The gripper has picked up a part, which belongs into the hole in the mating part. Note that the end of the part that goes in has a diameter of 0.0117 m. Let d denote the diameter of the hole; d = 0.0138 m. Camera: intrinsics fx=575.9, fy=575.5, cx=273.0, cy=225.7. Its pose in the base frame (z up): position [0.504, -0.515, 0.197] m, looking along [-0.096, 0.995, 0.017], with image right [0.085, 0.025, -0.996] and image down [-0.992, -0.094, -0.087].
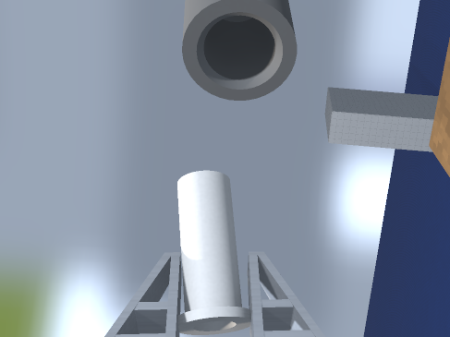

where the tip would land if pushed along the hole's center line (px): (204, 170)
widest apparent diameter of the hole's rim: 72 px
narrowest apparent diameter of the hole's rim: 64 px
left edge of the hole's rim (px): (203, 52)

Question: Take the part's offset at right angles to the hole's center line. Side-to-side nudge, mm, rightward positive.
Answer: 8 mm

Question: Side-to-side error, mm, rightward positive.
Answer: -8 mm

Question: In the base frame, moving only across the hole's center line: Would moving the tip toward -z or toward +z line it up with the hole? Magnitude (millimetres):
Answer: 8 mm -z
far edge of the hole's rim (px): (239, 83)
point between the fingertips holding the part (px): (214, 262)
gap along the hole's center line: 4 mm

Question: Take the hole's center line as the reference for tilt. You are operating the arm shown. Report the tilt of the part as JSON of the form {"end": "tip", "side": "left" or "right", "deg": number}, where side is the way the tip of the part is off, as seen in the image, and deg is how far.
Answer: {"end": "tip", "side": "left", "deg": 4}

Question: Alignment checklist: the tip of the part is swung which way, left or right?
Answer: left

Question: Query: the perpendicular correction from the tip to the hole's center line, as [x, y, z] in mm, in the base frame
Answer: [23.1, -19.1, -8.0]

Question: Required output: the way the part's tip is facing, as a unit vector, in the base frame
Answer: [0.87, 0.45, 0.20]
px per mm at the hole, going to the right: 5.2

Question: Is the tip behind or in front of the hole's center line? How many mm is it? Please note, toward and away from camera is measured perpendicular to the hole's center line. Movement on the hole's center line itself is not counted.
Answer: 30 mm behind

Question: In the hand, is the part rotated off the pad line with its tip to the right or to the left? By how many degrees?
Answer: 4° left
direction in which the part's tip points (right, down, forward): [-0.11, -0.92, 0.37]

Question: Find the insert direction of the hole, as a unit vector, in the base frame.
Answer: [0.66, 0.74, 0.15]
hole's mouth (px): (240, 52)

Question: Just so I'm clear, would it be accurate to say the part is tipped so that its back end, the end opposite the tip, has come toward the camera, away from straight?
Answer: No
